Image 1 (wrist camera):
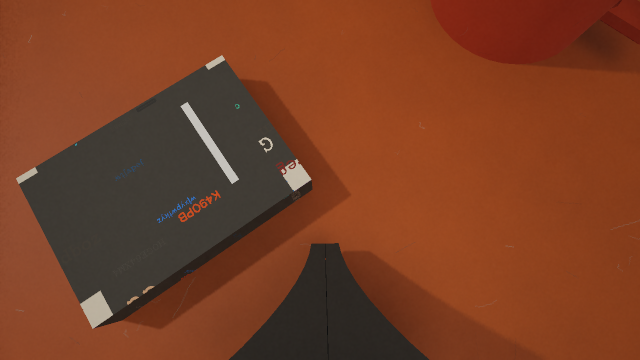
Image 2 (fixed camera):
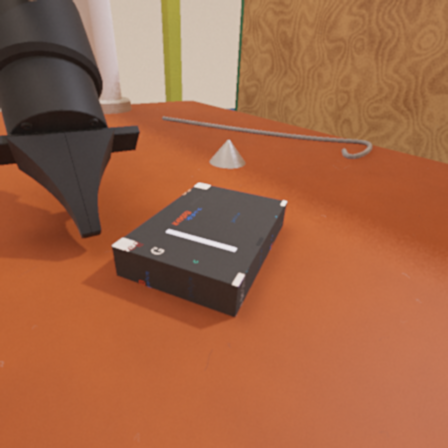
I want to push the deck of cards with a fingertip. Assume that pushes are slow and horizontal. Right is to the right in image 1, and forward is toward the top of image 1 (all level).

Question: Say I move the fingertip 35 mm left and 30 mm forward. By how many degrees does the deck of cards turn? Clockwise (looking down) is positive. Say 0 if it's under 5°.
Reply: -15

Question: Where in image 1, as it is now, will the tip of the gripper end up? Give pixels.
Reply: [239, 174]
